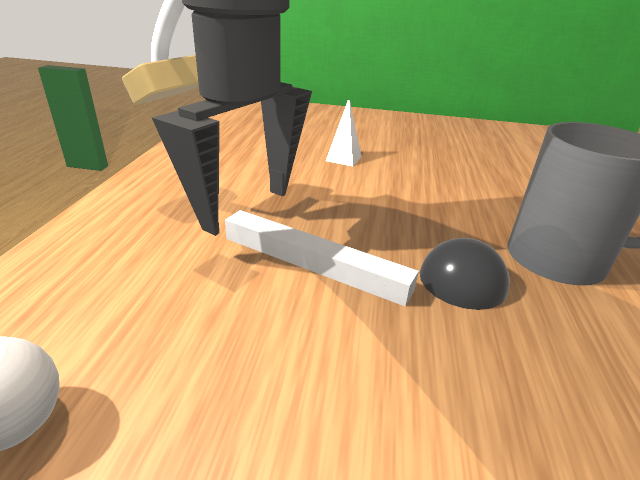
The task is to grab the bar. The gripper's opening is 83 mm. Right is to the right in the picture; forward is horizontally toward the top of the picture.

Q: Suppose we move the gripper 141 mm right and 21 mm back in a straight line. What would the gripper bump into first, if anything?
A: Nothing
